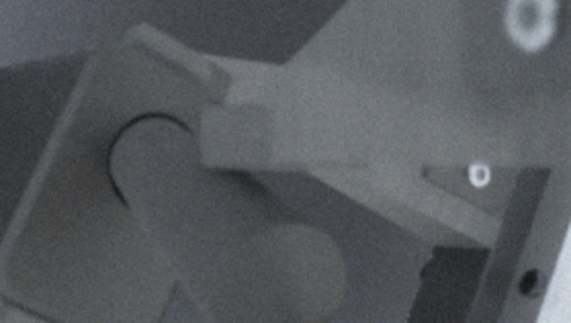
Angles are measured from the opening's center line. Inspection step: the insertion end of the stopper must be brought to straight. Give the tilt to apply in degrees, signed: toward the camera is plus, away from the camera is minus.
5°
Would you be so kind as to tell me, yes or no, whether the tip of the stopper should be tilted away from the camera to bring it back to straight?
No
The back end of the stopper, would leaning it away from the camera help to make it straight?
Yes
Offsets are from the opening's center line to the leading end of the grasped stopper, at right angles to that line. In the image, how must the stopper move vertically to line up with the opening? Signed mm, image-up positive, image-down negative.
-1 mm
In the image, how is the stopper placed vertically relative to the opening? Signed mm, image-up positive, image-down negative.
+1 mm
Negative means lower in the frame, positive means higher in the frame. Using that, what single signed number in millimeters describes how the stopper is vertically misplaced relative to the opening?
+1 mm
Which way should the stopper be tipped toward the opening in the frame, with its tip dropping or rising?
dropping
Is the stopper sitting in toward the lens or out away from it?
in
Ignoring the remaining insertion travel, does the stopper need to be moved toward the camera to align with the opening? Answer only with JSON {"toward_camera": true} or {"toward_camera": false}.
{"toward_camera": false}
